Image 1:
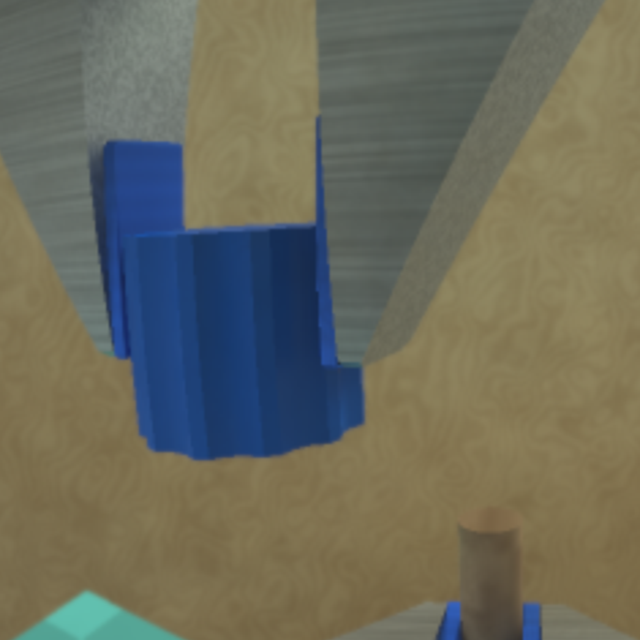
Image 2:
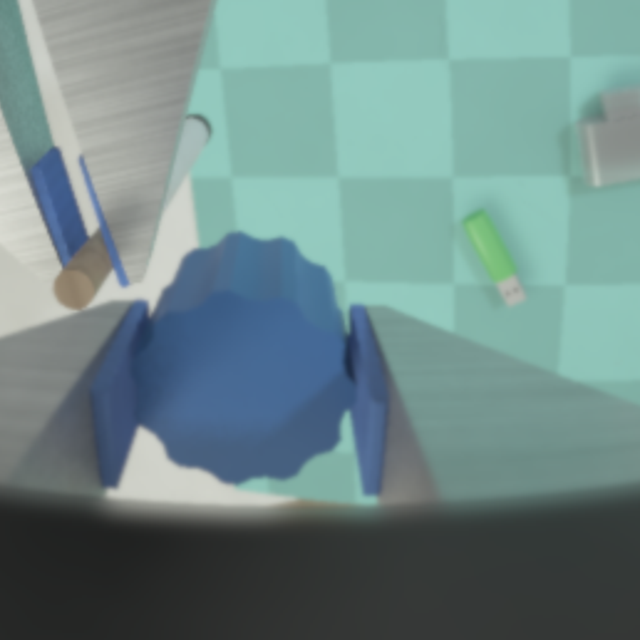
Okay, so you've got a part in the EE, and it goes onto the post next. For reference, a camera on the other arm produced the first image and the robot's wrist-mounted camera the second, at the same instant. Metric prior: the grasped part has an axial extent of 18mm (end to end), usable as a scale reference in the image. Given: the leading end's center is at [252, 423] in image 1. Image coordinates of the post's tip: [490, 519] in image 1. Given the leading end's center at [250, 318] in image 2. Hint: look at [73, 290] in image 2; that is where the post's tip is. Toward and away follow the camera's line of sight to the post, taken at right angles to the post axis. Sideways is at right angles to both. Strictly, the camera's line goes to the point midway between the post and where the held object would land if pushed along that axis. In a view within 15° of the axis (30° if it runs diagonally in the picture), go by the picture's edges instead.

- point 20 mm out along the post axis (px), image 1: [489, 278]
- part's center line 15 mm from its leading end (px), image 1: [242, 258]
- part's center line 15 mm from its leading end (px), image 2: [243, 381]
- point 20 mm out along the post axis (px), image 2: [21, 361]
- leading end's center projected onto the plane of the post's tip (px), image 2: [252, 296]
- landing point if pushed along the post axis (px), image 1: [258, 491]
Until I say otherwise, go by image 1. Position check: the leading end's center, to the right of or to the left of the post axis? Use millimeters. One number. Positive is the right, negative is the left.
-20
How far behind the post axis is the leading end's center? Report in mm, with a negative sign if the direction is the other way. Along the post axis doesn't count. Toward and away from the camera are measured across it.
10
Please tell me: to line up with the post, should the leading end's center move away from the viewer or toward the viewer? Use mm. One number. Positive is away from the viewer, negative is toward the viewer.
-10
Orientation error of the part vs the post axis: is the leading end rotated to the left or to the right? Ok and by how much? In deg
0 degrees
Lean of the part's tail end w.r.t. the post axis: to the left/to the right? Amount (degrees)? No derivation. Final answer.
0 degrees
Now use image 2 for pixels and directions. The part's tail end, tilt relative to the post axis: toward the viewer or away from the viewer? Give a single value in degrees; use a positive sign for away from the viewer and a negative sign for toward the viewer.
0
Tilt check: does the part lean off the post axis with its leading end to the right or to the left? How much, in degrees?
0 degrees
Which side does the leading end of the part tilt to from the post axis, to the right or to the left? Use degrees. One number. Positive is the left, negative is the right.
0
